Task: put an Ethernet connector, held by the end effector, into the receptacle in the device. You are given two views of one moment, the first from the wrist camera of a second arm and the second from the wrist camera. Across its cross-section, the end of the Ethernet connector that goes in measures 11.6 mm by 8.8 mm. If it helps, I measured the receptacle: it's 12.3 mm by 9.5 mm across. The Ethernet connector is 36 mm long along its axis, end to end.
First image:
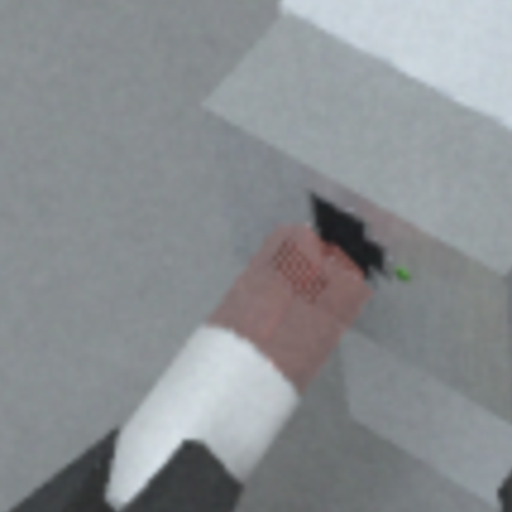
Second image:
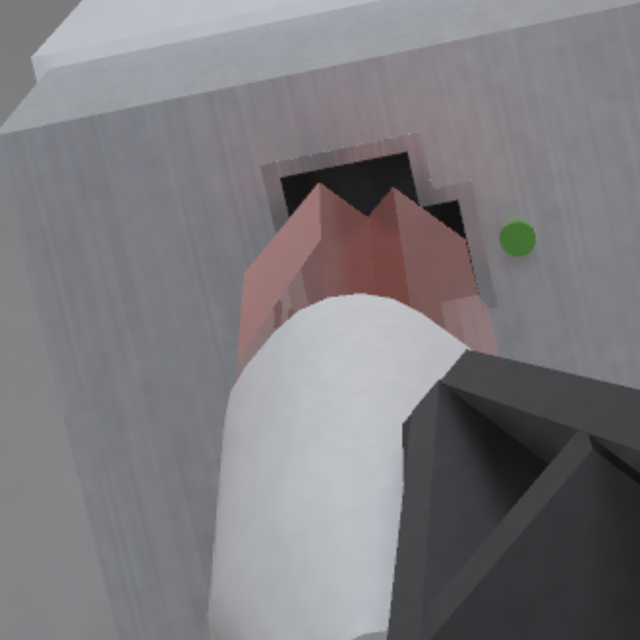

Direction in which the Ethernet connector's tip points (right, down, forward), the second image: [-0.05, -0.21, 0.98]
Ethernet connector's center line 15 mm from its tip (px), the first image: (250, 362)
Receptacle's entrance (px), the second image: (366, 267)

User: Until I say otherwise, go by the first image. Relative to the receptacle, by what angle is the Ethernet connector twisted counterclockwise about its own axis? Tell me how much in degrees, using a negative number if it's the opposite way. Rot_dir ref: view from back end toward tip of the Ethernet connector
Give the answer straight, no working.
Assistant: +40
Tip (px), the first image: (326, 257)
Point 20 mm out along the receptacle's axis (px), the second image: (362, 420)
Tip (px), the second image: (365, 286)

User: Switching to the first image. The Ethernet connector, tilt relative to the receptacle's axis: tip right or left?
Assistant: Left

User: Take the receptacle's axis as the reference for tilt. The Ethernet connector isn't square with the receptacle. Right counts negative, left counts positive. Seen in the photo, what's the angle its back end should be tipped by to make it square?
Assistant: 3°

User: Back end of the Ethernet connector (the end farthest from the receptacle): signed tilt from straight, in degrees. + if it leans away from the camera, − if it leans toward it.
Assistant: 4°

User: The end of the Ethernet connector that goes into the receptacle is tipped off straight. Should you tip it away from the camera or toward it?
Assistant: away
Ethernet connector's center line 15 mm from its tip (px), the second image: (377, 425)
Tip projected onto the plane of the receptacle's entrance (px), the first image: (341, 237)
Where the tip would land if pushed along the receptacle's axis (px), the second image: (366, 267)
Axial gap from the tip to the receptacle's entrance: 3 mm
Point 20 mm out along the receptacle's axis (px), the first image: (235, 368)
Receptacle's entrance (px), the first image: (341, 237)

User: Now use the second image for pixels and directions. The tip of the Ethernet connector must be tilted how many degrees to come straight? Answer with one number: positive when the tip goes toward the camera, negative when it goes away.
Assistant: -4°
